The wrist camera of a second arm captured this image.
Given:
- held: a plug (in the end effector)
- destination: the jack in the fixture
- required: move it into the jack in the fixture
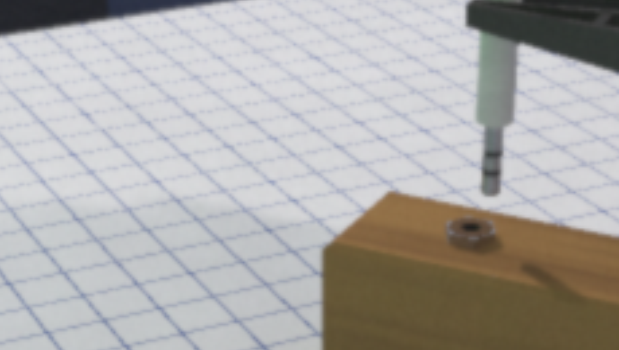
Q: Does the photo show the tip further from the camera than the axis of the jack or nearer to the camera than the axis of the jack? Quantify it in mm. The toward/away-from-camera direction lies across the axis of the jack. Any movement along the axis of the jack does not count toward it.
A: nearer, 0.9 mm
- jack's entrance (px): (470, 227)
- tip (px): (490, 194)
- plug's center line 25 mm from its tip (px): (497, 60)
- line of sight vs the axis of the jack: 65°
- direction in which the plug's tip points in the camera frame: [0.01, 0.89, 0.46]
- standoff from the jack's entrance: 7.1 mm
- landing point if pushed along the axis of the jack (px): (488, 230)
